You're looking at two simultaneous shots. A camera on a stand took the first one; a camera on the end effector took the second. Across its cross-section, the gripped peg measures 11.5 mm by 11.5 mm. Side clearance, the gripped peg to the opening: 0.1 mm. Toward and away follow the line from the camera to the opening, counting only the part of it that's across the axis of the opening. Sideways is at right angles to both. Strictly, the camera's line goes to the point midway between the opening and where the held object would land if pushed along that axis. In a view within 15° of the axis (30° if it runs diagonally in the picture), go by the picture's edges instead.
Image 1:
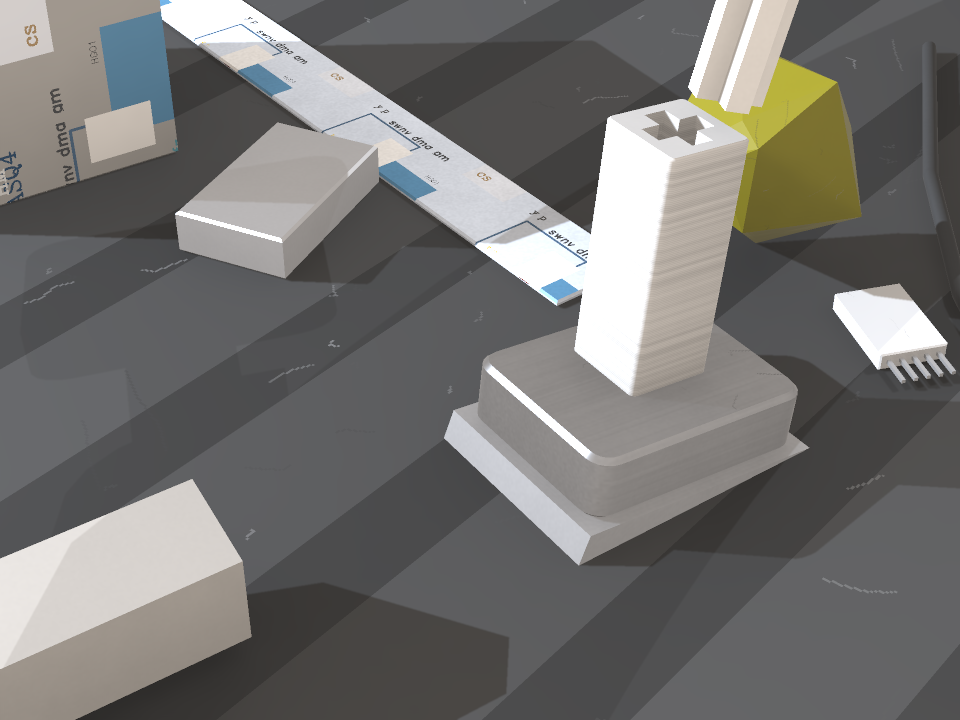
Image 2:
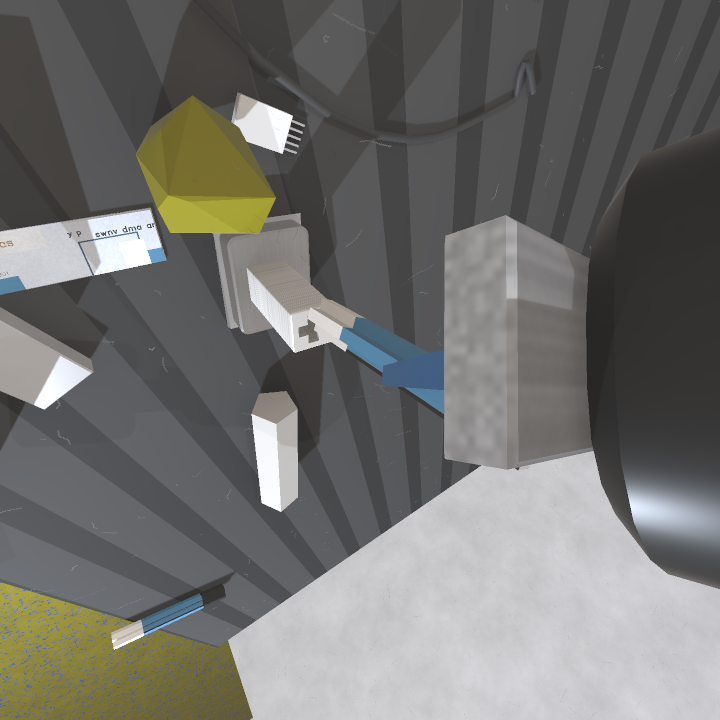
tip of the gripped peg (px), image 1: (725, 97)
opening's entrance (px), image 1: (678, 127)
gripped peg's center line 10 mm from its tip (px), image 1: (744, 39)
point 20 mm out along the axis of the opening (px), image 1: (698, 9)
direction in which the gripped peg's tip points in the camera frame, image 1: [-0.23, 0.83, 0.50]
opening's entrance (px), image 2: (313, 328)
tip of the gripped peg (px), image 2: (323, 315)
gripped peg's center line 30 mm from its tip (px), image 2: (372, 345)
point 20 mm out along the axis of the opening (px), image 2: (340, 356)
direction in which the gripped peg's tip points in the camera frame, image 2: [-0.56, -0.39, 0.73]
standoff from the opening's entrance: 4.6 mm
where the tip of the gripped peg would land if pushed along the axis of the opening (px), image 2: (317, 309)
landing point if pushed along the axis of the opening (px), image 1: (720, 123)

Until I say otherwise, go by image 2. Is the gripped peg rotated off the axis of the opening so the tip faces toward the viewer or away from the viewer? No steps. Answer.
away

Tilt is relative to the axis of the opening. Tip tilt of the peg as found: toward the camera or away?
As found, the tip is tilted 5° away from the camera.

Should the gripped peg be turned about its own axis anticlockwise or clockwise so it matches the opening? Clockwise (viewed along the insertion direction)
anticlockwise

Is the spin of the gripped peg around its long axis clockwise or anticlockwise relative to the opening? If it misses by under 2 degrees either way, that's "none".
clockwise

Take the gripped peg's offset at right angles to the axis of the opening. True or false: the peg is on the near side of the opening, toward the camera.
True

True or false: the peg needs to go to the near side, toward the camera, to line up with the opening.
False

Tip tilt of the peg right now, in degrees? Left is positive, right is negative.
+7°
